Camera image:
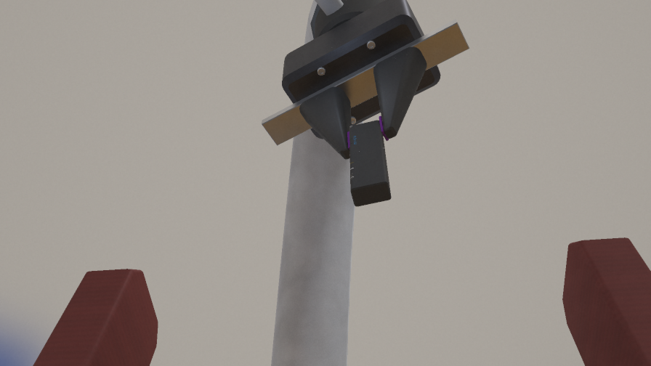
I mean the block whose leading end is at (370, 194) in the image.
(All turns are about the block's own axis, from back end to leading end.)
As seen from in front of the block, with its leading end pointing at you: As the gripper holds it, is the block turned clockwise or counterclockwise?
Clockwise
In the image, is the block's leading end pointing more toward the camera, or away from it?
Toward
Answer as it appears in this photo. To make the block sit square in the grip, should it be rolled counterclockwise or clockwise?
Counterclockwise
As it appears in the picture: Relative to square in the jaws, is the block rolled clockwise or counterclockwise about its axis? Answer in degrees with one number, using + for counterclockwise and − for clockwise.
-15
